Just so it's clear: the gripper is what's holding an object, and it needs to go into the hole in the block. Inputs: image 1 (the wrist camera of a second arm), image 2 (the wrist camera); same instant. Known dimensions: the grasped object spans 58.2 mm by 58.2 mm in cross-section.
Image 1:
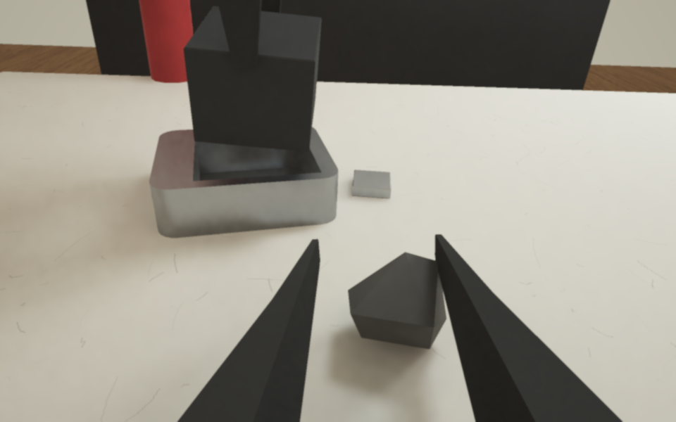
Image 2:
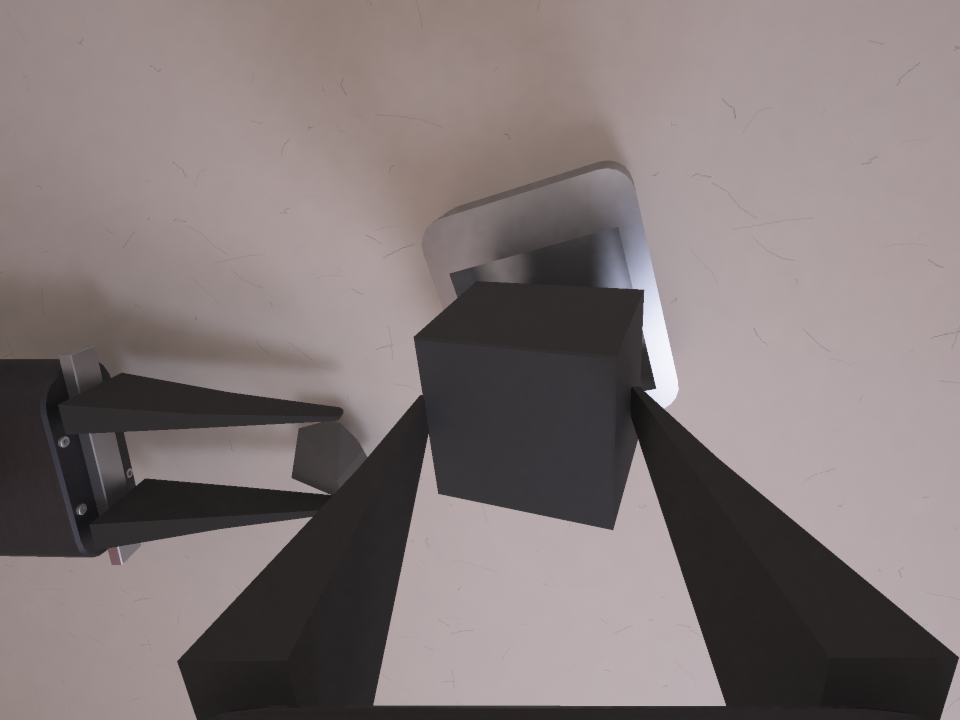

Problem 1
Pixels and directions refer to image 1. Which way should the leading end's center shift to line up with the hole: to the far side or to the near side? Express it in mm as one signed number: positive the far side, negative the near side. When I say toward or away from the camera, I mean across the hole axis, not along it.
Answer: -2.8

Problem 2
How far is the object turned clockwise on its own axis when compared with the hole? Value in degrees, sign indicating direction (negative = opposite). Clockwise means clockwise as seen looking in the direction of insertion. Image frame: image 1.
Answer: 14.2

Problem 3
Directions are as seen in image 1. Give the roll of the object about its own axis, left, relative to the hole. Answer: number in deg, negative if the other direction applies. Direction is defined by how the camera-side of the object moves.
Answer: 14.2

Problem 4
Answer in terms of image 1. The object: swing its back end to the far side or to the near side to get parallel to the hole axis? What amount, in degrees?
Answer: Far side, 10.9 degrees
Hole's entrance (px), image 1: (253,151)
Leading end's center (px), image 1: (260,118)
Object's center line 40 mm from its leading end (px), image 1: (259,48)
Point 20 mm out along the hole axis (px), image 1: (251,117)
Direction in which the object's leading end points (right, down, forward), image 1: [-0.10, 0.75, 0.65]
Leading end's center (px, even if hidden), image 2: (558,360)
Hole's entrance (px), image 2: (553,331)
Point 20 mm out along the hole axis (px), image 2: (547,351)
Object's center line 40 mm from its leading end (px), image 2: (523,419)
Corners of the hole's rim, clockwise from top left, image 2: (449,273), (618,226), (656,388), (499,417)
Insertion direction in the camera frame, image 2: [0.21, -0.41, 0.89]
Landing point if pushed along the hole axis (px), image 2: (562,341)
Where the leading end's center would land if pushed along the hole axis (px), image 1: (261,149)

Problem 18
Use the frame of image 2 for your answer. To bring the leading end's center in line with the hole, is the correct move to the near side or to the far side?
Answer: Near side

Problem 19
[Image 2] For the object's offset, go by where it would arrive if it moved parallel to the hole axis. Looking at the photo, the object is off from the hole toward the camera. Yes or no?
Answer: No

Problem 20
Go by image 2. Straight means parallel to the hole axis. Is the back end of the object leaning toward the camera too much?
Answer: No
